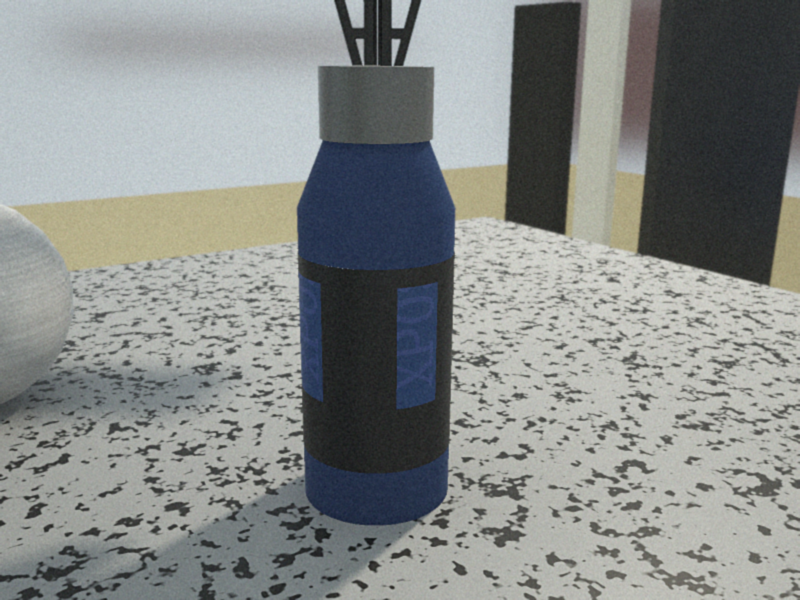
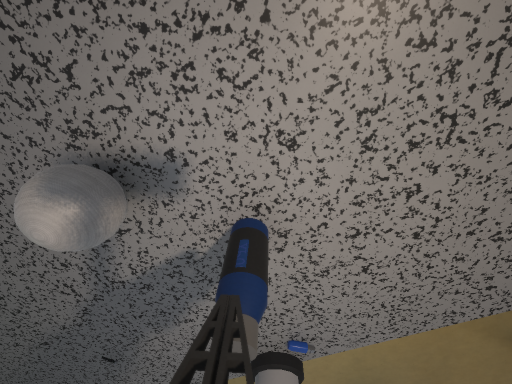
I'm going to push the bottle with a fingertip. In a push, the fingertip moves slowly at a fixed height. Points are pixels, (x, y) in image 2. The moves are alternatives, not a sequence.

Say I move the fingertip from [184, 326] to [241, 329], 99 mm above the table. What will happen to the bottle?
It starts to tip over.

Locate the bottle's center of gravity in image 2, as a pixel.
[245, 271]

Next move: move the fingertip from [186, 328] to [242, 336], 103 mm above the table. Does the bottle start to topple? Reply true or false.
true
